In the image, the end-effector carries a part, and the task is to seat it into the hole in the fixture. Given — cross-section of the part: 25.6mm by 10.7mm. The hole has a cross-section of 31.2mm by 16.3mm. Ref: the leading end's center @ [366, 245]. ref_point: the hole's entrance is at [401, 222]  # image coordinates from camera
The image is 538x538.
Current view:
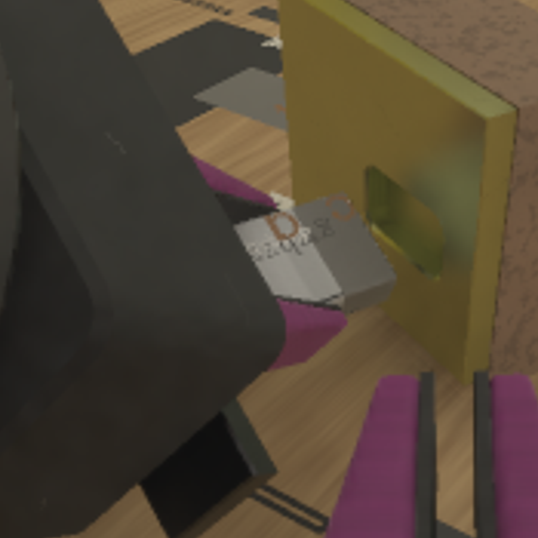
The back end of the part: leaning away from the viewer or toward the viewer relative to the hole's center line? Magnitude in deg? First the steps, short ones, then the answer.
If it were straight, the part would be seen about 63° from end-on
It's seen about 63° from end-on
Its back end leans 63 - 63 = 0°
Answer: 0 degrees

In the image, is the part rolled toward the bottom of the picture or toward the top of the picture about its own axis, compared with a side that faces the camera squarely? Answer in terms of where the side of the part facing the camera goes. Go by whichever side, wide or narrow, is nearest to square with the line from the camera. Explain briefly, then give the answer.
Across its leading end, its midline runs from [340, 204] to [392, 288]
Square to the camera, that would run from [348, 193] to [383, 296]
So it's rolled about 28° toward the top of the picture
Answer: up

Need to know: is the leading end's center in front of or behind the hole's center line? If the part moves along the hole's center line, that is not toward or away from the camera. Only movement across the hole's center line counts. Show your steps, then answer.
Leading end at [366, 245], hole at [401, 222]
Gap along the axis ≈ 9.2 mm
Pushed straight in, it lands at [398, 234]
Its miss has a component of 6.7 px away from the viewer
Scale that way ≈ 2.04 px/mm
Offset = 6.7 / 2.04 = 3.3 mm
Answer: behind

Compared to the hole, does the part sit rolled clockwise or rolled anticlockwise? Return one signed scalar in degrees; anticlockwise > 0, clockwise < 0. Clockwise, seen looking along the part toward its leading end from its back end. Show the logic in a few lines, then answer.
Across its leading end, its midline runs from [340, 204] to [392, 288]
Matched to the hole, that would run from [338, 221] to [395, 271]
So it's rolled about 25° clockwise
Answer: -25

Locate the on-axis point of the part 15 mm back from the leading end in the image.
[310, 265]

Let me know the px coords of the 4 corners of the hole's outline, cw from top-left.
[365, 162], [442, 222], [438, 284], [366, 222]

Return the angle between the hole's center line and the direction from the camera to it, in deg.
61
